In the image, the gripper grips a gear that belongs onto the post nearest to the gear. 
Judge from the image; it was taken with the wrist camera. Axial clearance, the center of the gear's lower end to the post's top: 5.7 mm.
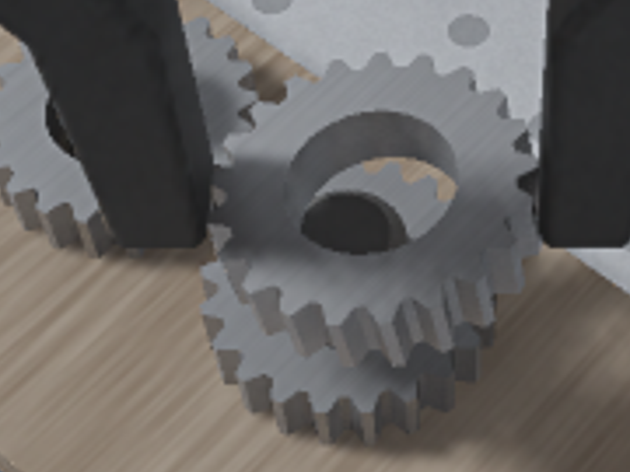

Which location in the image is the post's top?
(343, 233)
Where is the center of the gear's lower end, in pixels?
(384, 225)
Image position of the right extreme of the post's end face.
(390, 228)
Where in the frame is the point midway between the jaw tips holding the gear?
(374, 199)
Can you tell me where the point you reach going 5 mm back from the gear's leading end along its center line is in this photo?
(375, 196)
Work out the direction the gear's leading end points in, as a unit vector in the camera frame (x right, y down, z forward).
[0.12, 0.59, 0.80]
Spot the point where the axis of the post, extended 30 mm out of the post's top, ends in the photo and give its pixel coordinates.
(320, 43)
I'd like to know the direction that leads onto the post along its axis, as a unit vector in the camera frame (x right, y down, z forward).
[0.00, 0.58, 0.82]
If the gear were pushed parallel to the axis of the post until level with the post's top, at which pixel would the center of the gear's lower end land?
(386, 257)
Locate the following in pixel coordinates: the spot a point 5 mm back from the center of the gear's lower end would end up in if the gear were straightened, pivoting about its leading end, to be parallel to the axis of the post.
(381, 196)
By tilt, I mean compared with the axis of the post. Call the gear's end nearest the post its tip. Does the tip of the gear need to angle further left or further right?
Further left
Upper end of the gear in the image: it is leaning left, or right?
left
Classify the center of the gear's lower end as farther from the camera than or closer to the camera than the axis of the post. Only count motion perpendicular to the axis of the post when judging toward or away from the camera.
closer
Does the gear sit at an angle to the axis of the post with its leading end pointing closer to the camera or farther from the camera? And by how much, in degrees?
2° closer
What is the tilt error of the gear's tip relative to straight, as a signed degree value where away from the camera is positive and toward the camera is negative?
-2°
